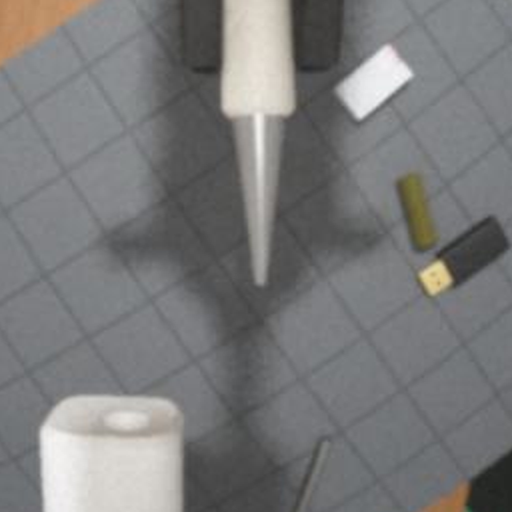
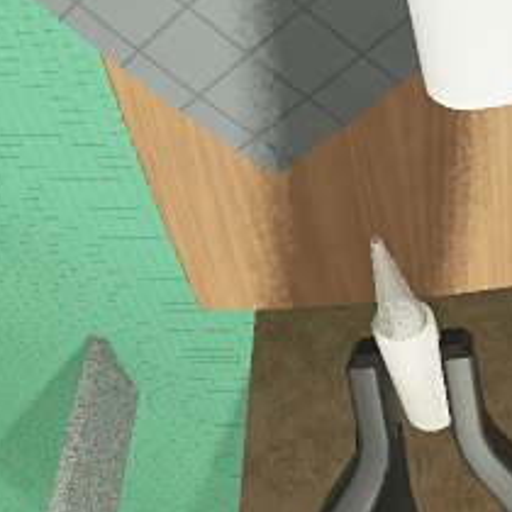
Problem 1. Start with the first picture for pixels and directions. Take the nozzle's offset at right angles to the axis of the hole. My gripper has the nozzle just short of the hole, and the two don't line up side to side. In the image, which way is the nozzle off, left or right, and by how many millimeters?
Right, 20 mm
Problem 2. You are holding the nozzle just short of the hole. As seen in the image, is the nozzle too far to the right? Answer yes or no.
Yes
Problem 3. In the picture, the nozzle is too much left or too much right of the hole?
Too much right
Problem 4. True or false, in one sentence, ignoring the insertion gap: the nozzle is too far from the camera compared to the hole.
False, it is not too far from the camera.
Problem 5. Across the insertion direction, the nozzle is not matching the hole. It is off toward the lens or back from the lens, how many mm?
Toward the lens, 8 mm.
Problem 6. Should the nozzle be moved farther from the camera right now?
Yes
